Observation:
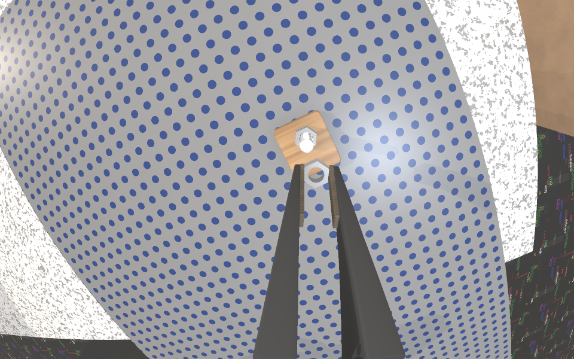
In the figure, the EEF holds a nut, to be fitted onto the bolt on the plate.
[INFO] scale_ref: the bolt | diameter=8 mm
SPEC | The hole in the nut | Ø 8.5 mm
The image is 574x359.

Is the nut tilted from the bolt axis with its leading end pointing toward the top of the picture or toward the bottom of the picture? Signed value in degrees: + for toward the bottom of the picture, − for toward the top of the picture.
0.2
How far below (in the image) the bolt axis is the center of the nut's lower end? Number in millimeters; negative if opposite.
12
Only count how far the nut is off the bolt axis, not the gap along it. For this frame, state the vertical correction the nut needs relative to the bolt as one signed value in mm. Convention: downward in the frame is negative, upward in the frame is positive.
+12 mm
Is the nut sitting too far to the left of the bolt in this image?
No
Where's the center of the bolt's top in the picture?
[306, 145]
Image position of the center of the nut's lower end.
[315, 171]
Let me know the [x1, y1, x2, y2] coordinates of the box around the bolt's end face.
[299, 139, 313, 152]
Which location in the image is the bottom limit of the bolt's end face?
[306, 152]
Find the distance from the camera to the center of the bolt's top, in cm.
17.8 cm
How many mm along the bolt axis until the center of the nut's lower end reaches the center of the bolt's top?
Unclear from nearly end-on: about 0 to 15 mm. A side view would help.
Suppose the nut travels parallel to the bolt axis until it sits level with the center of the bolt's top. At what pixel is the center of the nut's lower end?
[314, 166]
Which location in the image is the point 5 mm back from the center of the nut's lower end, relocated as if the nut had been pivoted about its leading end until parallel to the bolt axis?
[316, 173]
